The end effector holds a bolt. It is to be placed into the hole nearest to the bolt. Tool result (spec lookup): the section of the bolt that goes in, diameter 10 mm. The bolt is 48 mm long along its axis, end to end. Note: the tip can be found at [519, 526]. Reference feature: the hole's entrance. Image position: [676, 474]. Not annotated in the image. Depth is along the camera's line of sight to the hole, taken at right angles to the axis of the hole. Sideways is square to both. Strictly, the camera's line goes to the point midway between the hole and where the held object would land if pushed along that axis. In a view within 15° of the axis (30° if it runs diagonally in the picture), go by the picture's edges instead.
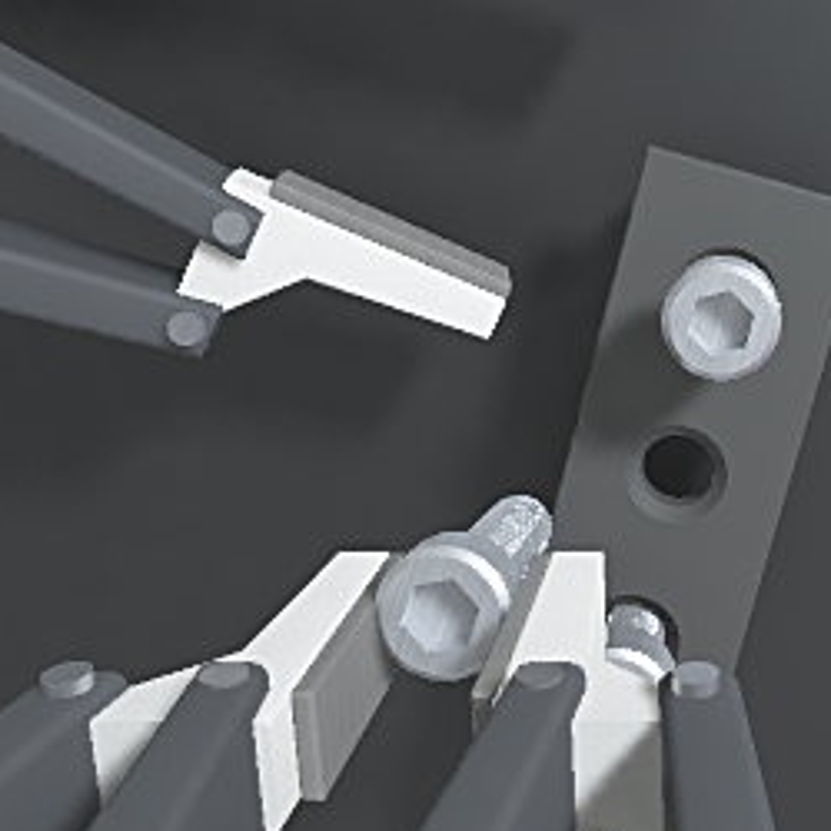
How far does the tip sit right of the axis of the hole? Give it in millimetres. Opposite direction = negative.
-18.8
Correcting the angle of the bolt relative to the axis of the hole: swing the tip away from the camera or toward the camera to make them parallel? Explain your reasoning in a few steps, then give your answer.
Tip at [519, 526]
30 mm back along its center line: [476, 575]
If it were straight, that would be at [477, 603]
The difference has a component of 25.0 px toward the camera
At about 7.43 px/mm, that's 25.0 / 7.43 = 3.4 mm
Its back end leans asin(3.4 / 30) = 7° that way, so its tip points away from the camera
=> toward
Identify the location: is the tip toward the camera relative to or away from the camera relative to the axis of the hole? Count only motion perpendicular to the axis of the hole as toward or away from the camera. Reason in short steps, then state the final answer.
Tip at [519, 526], hole at [676, 474]
Gap along the axis ≈ 0.7 mm
Pushed straight in, it lands at [520, 525]
Its miss has a component of 103.1 px away from the camera
Scale that way ≈ 6.41 px/mm
Offset = 103.1 / 6.41 = 16.1 mm
=> away
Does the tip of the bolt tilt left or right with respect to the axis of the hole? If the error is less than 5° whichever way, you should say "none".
none
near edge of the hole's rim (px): [690, 441]
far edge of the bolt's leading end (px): [508, 556]
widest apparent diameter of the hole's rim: 75 px
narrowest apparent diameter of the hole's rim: 71 px
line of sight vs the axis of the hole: 17°
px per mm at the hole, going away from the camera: 6.5
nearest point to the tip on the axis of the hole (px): [676, 476]
